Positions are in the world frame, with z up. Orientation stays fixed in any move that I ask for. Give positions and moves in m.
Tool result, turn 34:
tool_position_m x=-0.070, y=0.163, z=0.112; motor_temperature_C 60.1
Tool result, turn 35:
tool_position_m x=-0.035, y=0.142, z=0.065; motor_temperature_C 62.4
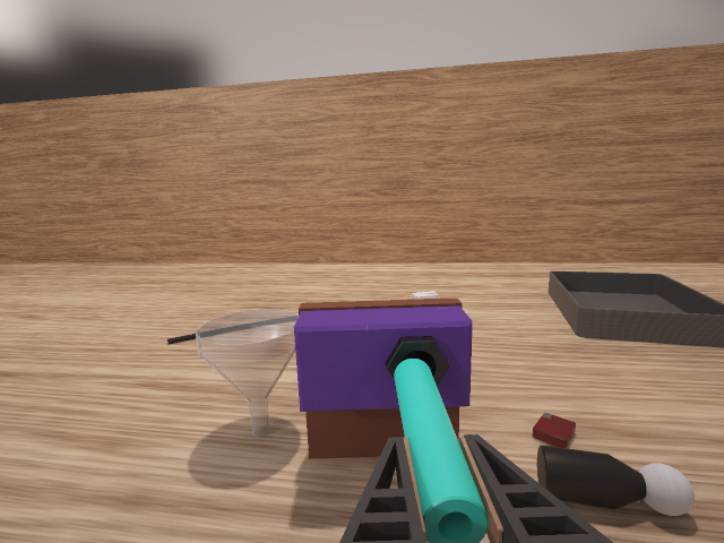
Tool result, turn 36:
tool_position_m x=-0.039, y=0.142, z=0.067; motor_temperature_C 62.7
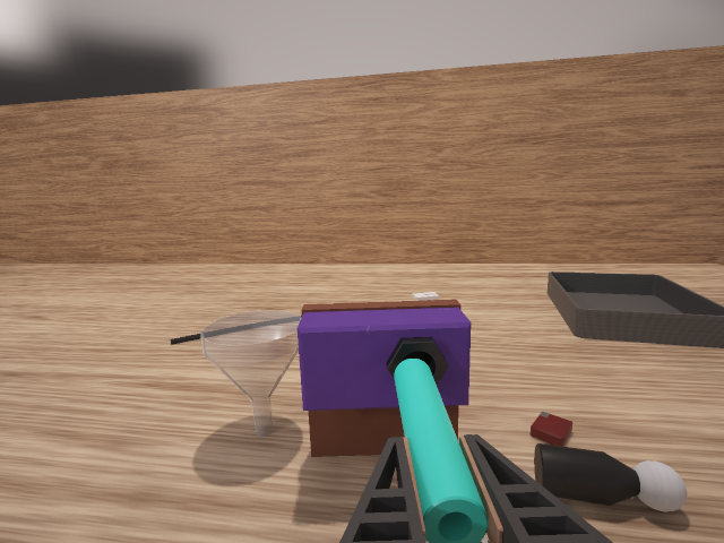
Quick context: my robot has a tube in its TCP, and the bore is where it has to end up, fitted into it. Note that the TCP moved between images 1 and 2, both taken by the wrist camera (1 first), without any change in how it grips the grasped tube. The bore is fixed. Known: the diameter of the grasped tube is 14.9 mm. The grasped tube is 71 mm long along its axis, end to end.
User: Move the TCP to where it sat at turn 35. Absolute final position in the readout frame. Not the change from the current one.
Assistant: x=-0.035, y=0.142, z=0.065
